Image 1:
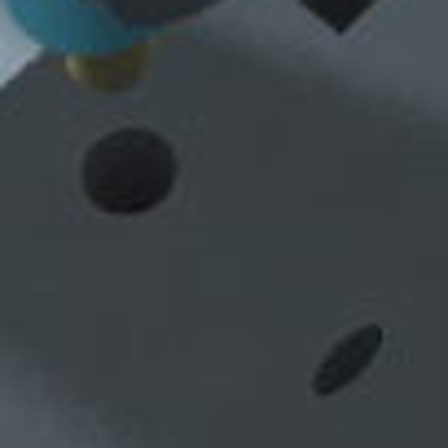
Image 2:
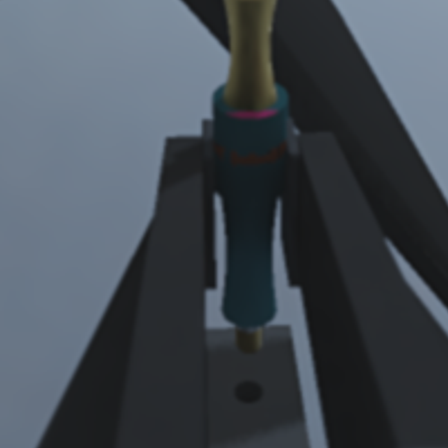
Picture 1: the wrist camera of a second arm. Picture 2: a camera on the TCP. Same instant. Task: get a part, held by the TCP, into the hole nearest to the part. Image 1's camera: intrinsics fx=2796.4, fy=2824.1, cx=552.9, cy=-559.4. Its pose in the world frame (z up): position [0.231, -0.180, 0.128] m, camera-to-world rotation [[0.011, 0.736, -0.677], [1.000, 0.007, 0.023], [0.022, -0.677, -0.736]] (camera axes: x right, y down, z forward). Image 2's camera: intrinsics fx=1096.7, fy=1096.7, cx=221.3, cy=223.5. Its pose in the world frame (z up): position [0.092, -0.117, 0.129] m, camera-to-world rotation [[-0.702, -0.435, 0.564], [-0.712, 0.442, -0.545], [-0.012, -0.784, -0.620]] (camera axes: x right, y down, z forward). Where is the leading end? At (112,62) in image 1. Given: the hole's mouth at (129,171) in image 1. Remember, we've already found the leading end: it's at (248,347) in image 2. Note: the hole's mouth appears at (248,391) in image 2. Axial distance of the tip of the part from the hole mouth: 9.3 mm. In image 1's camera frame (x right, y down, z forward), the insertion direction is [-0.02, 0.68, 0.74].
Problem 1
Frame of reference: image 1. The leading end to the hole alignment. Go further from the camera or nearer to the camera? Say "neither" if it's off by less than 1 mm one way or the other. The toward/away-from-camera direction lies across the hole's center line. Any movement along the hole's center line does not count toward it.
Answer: neither
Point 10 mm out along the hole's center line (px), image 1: (108,57)
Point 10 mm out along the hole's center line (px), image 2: (248,342)
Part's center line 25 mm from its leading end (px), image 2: (249,204)
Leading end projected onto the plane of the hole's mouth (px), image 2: (248,392)
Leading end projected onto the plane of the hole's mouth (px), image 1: (131,168)
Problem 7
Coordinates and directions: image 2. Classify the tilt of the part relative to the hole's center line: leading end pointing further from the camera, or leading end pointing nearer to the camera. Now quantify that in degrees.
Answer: 0.4 deg nearer
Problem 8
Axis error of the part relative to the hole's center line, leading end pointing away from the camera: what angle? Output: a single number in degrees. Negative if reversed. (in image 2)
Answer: -0.4
